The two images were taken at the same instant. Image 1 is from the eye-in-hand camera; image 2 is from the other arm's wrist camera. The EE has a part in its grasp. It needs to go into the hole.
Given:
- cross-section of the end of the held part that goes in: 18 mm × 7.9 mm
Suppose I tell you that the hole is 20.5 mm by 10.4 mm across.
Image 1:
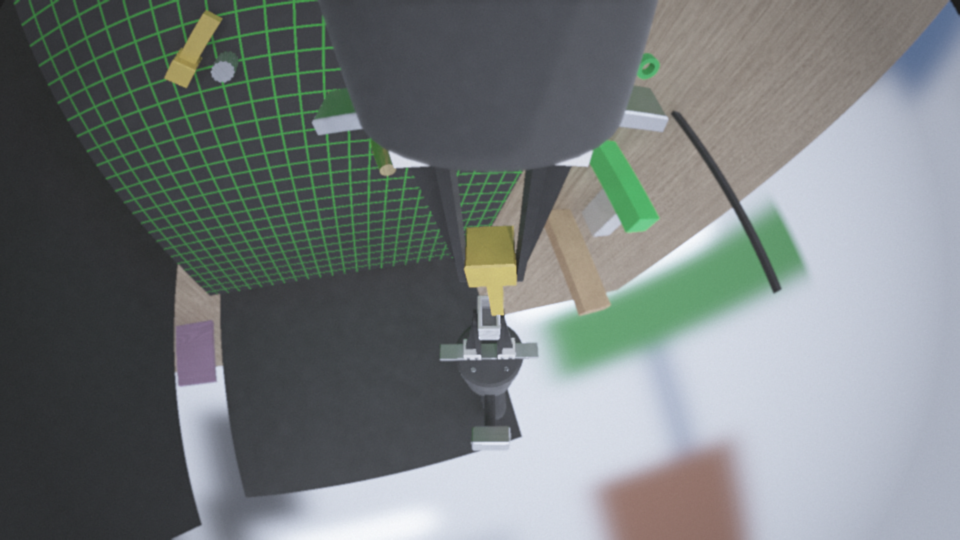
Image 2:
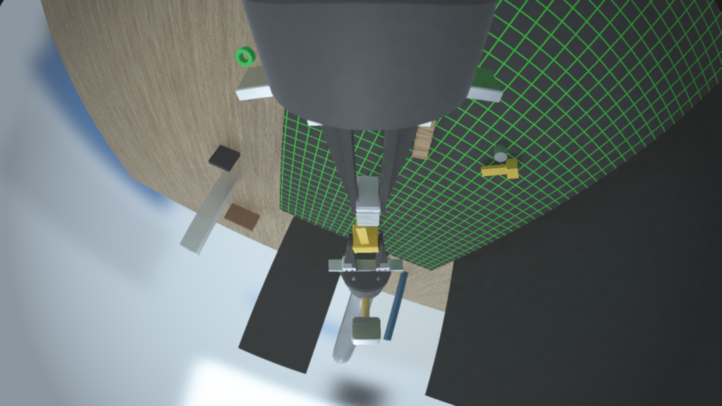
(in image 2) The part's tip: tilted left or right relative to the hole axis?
left
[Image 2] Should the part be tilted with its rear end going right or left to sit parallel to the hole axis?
left
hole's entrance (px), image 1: (488, 311)
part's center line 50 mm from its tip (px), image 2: (365, 236)
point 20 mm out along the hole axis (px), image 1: (488, 301)
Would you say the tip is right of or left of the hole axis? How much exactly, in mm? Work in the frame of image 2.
left, 6.1 mm
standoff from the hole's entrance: 15.5 mm
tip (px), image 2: (360, 217)
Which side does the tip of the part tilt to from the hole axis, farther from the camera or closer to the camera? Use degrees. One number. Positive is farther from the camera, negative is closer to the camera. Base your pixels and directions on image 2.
-3.0
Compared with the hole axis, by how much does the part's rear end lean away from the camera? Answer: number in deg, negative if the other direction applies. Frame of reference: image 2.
3.0
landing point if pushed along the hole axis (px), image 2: (360, 209)
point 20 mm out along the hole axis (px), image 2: (368, 220)
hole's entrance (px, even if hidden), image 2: (368, 210)
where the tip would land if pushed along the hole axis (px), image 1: (497, 310)
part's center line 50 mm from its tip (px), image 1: (492, 264)
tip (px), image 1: (497, 302)
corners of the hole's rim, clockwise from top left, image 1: (481, 298), (495, 298), (496, 325), (481, 325)
